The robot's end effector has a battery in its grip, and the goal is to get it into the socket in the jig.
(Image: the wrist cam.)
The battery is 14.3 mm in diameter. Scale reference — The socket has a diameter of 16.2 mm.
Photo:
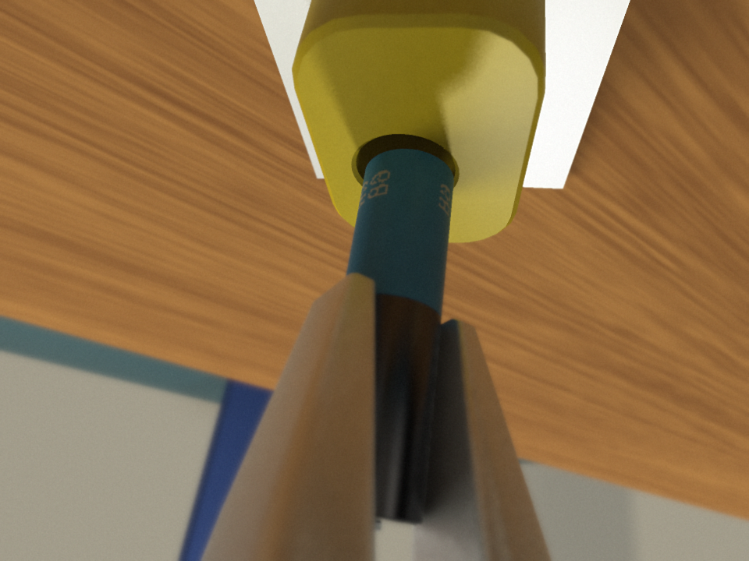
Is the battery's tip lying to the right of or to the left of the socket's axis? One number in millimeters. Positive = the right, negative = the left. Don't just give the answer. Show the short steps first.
Leading end at (409, 177), socket at (404, 172)
Gap along the axis ≈ 1.0 mm
Pushed straight in, it lands at (410, 172)
Its miss has a component of 5.2 px to the right
Scale that way ≈ 6.17 px/mm
Offset = 5.2 / 6.17 = 0.8 mm
Answer: 0.8
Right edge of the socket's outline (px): (454, 179)
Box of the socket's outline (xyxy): [355, 137, 454, 201]
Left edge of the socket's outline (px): (355, 165)
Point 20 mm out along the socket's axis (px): (389, 282)
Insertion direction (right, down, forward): [0.13, -0.90, 0.42]
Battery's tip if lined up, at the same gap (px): (404, 177)
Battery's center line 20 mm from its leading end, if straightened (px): (394, 288)
